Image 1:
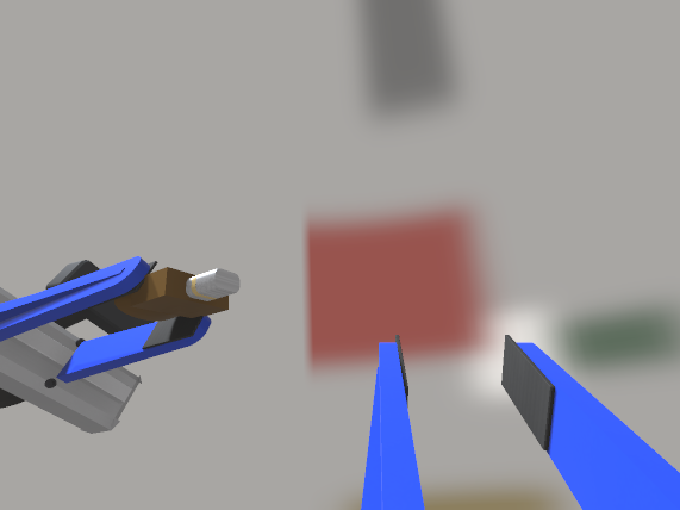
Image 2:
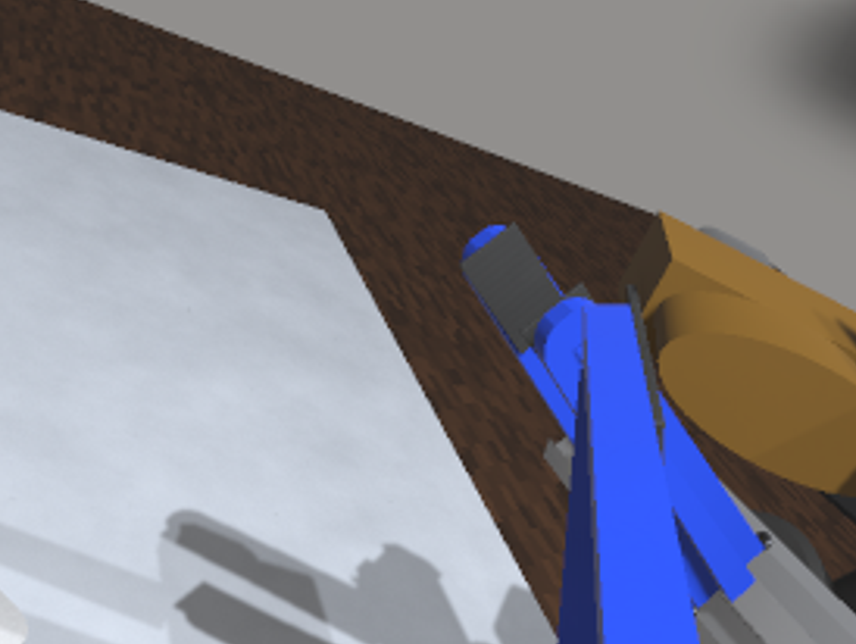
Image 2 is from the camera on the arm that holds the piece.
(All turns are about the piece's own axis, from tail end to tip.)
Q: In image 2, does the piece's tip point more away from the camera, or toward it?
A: away
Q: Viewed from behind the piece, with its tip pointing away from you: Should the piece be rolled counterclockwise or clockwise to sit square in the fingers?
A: counterclockwise
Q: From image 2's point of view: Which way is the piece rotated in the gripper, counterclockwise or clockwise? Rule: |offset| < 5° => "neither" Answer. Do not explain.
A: clockwise
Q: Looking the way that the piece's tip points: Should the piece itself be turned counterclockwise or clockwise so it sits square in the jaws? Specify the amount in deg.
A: counterclockwise, 27°
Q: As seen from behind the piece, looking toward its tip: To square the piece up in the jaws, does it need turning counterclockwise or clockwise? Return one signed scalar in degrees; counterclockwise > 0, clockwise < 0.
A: 27
